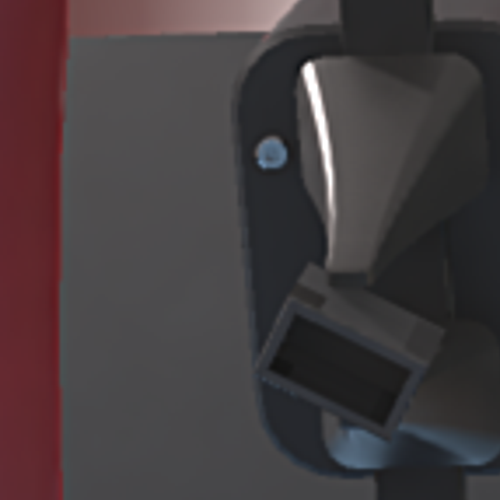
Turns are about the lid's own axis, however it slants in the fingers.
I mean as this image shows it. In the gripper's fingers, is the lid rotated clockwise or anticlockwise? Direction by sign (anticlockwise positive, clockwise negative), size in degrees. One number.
-29

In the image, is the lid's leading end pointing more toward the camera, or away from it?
Toward

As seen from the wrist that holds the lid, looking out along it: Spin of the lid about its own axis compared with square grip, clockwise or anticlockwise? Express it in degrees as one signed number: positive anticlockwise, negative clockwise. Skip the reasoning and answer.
29

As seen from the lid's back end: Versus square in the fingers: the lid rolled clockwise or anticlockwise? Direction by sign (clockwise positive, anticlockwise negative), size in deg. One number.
-29

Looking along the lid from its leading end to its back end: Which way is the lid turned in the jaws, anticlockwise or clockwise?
Clockwise
